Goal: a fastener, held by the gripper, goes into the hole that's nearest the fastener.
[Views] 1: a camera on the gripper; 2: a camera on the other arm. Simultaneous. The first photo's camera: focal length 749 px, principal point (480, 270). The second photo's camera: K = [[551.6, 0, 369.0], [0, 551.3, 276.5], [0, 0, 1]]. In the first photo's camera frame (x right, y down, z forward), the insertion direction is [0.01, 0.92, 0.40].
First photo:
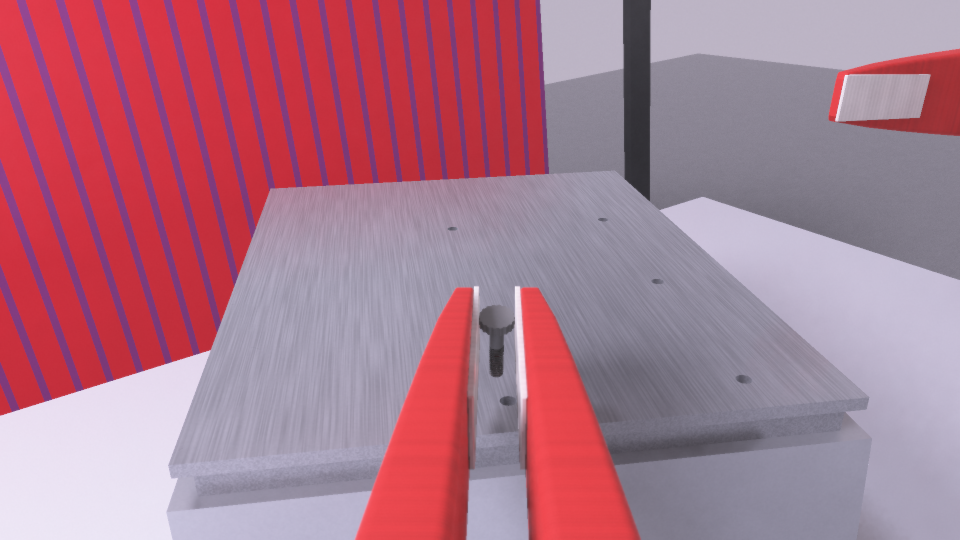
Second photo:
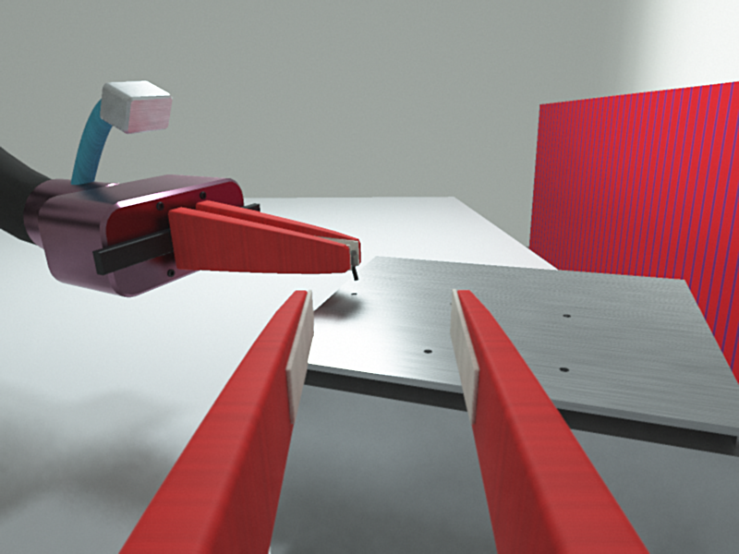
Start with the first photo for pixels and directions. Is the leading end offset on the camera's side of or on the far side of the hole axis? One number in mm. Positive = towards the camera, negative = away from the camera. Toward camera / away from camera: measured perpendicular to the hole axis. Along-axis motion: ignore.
0
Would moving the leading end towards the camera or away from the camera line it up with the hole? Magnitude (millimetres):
0 mm
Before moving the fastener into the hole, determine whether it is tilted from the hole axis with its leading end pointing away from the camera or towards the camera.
Away
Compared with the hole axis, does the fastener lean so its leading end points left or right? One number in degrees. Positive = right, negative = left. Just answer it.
-0.7
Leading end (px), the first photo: (496, 372)
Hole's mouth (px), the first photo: (508, 400)
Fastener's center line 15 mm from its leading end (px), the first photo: (496, 318)
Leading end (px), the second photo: (356, 280)
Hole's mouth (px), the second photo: (354, 293)
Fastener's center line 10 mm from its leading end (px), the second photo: (351, 262)
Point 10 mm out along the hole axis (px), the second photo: (353, 276)
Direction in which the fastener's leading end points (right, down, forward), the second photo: [0.24, 0.94, 0.22]
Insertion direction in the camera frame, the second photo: [0.03, 0.94, 0.33]
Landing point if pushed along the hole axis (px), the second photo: (357, 292)
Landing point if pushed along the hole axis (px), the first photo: (496, 400)
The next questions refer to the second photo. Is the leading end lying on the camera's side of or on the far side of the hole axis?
Far side
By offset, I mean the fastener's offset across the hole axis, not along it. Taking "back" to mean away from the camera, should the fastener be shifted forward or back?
forward
